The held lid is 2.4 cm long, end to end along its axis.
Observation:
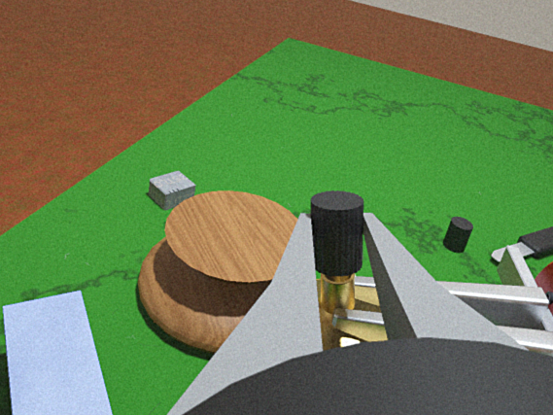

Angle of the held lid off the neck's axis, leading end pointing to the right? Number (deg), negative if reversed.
0

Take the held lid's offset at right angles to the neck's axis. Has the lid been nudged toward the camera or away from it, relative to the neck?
Toward it

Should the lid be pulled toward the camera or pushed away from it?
pushed

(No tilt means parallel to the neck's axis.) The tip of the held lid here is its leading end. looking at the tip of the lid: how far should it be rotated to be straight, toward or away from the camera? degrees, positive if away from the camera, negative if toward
+9°

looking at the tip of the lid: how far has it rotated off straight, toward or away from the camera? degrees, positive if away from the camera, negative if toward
-9°
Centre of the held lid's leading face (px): [336, 263]
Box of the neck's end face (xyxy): [320, 262, 354, 284]
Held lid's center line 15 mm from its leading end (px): [336, 224]
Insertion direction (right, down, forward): [0.03, 0.94, 0.35]
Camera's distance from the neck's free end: 21.1 cm
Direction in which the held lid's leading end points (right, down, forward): [0.01, 0.98, 0.19]
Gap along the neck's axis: 0.95 cm
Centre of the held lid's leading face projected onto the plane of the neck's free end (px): [336, 285]
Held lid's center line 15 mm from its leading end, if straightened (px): [336, 227]
